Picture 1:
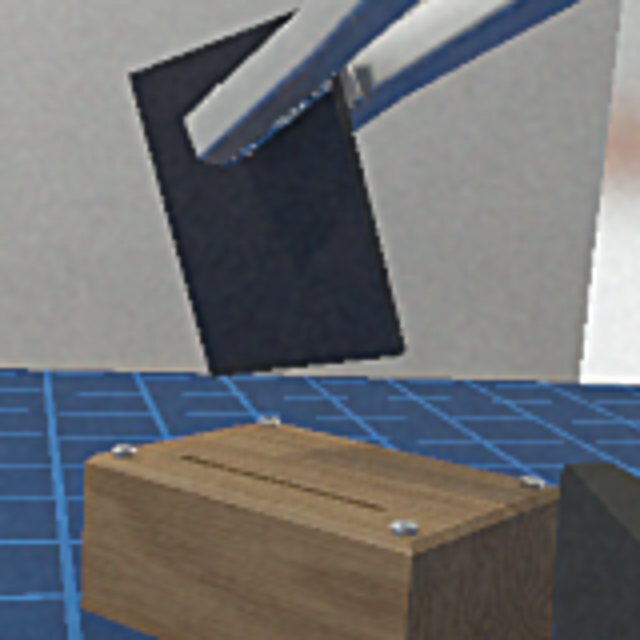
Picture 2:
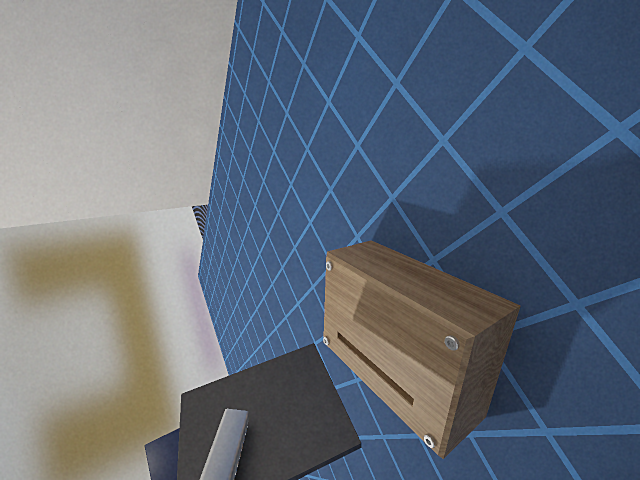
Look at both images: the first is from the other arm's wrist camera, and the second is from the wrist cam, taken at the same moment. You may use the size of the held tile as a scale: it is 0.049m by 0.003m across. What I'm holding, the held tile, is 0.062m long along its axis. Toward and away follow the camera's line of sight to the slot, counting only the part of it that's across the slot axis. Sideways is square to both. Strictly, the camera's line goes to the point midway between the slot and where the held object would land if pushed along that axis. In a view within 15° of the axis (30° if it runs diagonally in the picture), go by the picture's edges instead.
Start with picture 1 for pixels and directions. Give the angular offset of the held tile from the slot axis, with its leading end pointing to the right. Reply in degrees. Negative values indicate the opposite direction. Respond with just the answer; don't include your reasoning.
18
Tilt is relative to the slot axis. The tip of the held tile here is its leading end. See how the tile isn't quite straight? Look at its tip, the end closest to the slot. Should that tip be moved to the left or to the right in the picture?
Left
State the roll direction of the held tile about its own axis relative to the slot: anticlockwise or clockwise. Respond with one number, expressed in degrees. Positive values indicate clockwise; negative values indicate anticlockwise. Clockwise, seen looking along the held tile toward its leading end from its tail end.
3
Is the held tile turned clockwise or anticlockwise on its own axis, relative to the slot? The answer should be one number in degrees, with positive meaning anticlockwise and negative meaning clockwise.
-3
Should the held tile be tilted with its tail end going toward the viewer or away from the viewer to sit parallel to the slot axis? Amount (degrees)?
toward, 1 deg
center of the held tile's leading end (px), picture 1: (302, 366)
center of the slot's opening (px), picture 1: (279, 481)
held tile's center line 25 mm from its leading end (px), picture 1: (269, 238)
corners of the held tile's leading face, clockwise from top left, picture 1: (210, 377), (220, 373), (407, 352), (397, 357)
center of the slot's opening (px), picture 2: (369, 363)
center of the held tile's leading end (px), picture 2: (334, 386)
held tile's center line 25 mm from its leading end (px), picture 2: (276, 411)
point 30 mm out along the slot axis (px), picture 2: (317, 393)
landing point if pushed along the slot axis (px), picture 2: (373, 364)
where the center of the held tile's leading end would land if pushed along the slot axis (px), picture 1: (294, 482)
